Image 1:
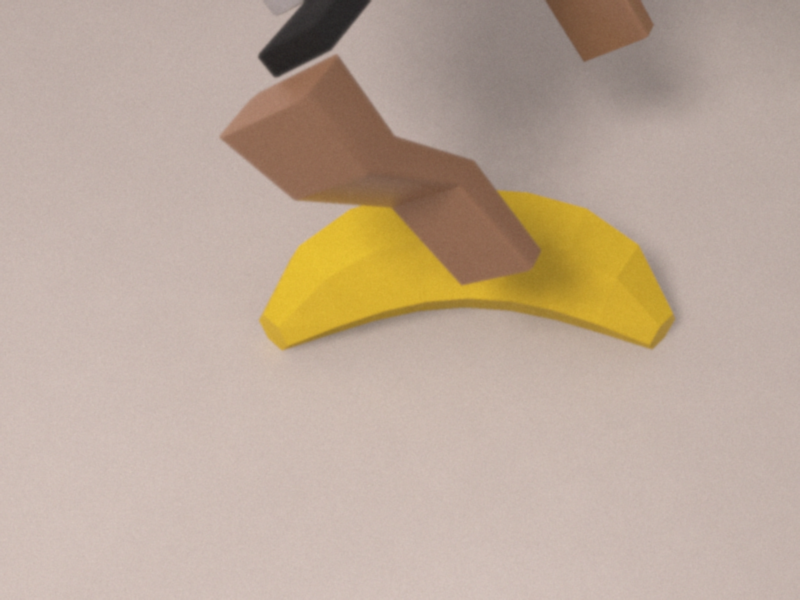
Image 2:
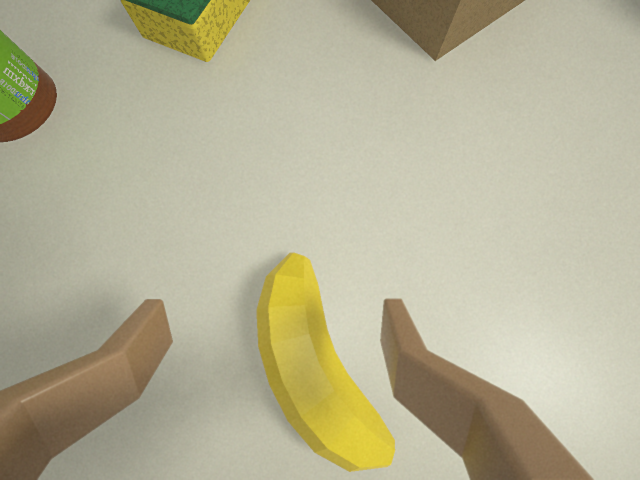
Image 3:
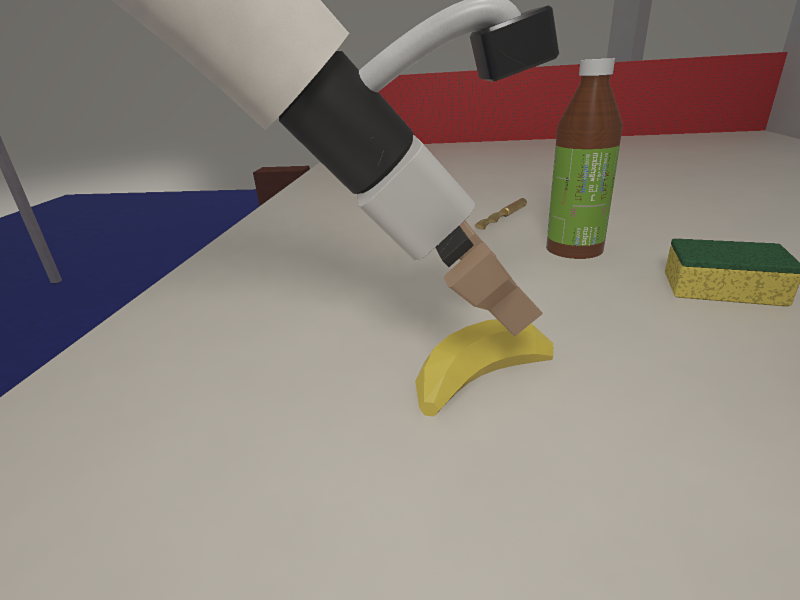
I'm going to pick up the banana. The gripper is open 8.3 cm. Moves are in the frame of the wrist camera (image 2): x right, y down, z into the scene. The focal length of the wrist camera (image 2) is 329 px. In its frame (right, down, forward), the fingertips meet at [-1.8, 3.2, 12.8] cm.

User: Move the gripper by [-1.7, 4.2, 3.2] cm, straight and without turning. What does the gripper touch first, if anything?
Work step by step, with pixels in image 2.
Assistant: Path of the gripper's tip: [274, 321] to [248, 391]
Height above the table: 5.7 cm to 1.5 cm
After 3.7 cm, a finger hits the banana at [348, 388].
Answer: The banana

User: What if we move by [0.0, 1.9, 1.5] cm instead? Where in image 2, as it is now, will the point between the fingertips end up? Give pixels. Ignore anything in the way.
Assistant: [279, 356]

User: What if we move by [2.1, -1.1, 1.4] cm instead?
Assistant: [327, 287]
